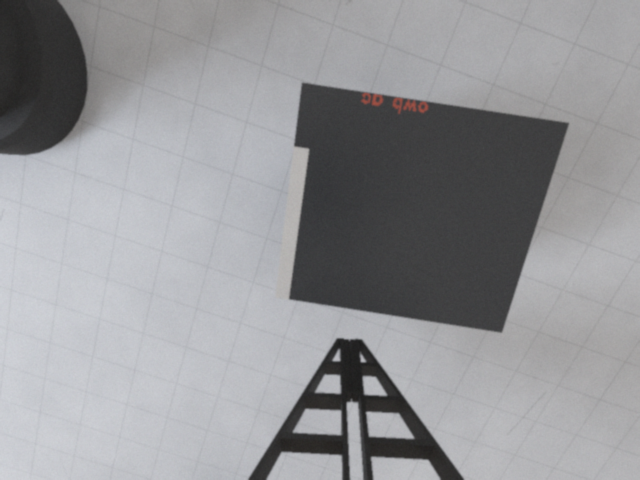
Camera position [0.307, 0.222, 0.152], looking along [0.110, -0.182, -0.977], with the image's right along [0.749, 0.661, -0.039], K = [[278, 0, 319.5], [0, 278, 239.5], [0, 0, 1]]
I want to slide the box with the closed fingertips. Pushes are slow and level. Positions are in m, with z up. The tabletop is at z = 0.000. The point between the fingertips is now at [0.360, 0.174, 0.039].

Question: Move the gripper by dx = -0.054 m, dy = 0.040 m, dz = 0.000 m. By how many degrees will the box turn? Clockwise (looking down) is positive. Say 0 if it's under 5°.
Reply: 26

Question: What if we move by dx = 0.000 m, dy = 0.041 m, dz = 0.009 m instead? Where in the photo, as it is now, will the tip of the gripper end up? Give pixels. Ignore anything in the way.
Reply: [421, 286]

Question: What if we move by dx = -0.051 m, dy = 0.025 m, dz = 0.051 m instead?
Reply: [274, 264]
